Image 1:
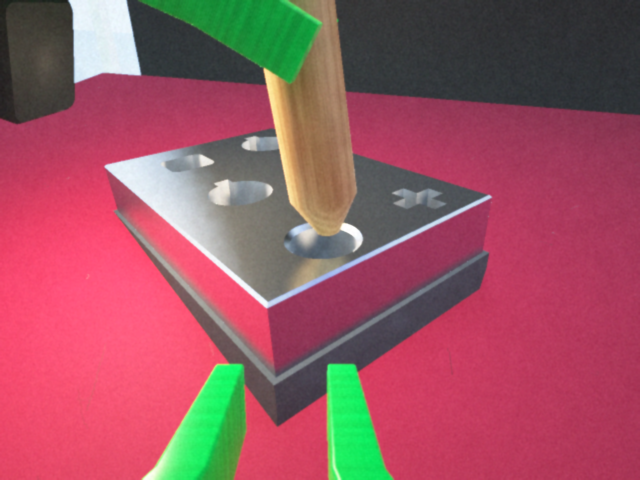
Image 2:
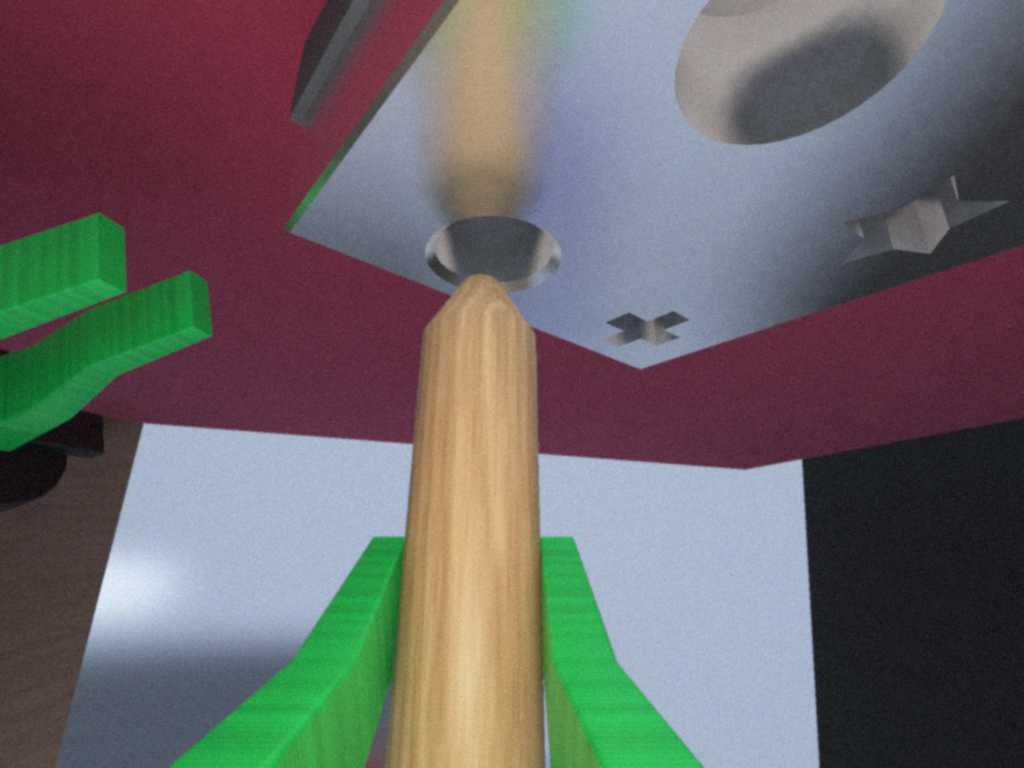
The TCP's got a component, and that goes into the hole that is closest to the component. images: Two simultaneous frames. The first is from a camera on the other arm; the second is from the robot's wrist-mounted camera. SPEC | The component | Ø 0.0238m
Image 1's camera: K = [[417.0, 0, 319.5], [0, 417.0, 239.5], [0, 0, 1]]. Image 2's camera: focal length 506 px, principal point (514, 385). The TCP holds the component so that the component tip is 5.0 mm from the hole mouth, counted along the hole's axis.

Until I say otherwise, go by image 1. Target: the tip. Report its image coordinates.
(328, 230)
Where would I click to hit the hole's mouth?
(322, 238)
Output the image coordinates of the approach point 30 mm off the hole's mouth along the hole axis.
(319, 162)
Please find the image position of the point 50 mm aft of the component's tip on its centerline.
(306, 89)
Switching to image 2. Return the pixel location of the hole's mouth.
(493, 259)
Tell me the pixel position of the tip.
(481, 285)
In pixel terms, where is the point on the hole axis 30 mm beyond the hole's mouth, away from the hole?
(491, 387)
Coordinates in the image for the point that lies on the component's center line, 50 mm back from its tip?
(474, 511)
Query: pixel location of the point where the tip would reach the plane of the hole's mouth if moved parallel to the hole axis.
(481, 266)
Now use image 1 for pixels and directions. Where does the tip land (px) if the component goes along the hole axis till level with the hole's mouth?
(329, 242)
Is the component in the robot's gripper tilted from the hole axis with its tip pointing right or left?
Right
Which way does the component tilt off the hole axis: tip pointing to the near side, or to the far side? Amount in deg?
Near side, 1 degree
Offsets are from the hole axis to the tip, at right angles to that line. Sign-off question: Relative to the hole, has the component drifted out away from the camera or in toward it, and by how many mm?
In toward the camera, 3.3 mm
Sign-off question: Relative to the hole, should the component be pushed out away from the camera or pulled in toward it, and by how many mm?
Out away from the camera, 3.3 mm
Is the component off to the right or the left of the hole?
It's off to the right.
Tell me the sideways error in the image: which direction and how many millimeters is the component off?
Right, 2.3 mm
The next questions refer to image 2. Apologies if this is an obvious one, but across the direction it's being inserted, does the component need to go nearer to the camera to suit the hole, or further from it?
nearer
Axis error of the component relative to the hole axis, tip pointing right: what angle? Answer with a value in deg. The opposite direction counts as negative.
0
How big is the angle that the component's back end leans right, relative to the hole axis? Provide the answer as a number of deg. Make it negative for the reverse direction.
0
